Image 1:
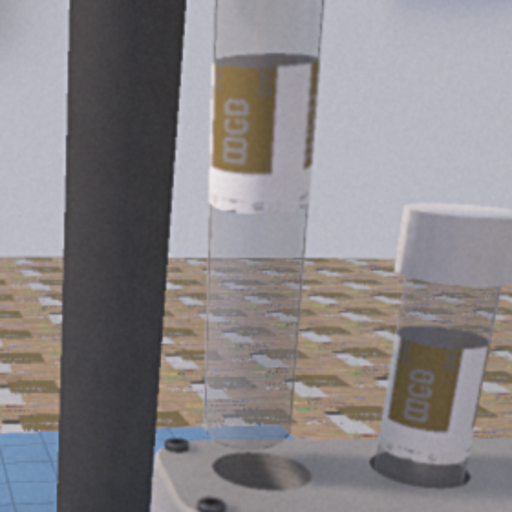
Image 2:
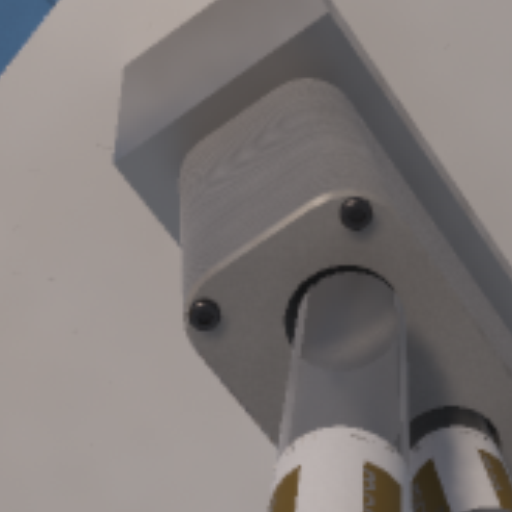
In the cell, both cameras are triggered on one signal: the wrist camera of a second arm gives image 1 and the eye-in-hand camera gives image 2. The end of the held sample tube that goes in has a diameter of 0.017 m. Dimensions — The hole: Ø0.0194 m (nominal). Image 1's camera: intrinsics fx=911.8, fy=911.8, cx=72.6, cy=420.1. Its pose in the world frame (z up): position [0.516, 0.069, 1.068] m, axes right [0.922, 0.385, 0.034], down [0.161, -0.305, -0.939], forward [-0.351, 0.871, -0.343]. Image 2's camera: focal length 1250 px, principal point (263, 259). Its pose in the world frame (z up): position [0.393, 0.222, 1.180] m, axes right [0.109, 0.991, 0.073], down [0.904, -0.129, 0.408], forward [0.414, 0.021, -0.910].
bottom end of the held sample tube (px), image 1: (246, 430)
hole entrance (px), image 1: (261, 470)
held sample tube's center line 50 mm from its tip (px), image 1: (260, 175)
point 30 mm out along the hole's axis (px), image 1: (278, 322)
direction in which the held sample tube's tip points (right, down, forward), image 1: [0.04, 0.88, 0.47]
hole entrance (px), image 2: (343, 319)
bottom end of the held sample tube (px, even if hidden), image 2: (351, 318)
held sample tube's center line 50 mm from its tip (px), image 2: (340, 506)
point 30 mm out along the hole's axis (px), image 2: (370, 415)
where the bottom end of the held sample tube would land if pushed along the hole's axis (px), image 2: (345, 297)
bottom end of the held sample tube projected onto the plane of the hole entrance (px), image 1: (243, 465)

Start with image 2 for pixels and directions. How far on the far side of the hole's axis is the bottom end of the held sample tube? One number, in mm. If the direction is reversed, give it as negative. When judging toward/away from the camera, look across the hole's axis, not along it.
-3.7

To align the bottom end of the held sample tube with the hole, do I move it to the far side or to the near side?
far side

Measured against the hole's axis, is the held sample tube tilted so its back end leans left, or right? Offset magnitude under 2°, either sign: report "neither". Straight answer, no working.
left

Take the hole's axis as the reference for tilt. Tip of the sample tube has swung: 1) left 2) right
2
